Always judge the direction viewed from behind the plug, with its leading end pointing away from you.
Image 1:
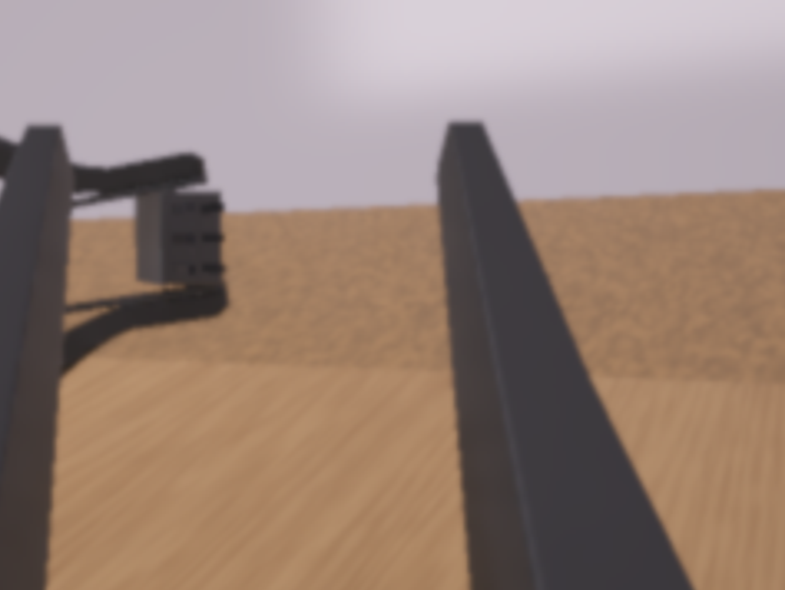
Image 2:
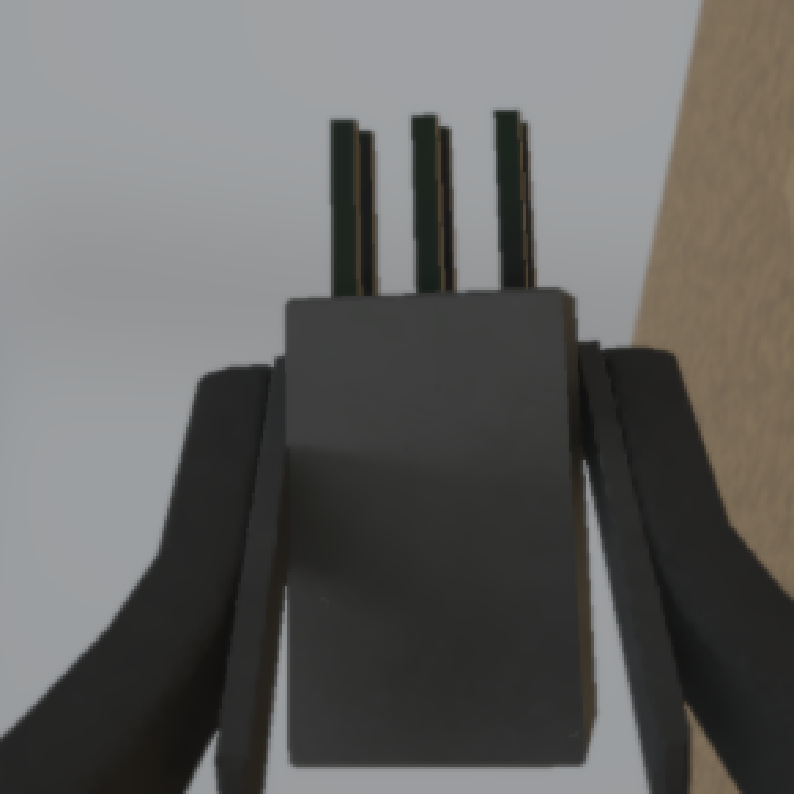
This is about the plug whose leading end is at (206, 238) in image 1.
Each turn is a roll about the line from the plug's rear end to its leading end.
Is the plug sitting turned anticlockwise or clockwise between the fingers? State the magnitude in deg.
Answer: Anticlockwise, 9 degrees
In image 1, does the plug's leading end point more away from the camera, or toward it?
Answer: Toward
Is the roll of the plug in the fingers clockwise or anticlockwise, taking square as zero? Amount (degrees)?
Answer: Anticlockwise, 9 degrees
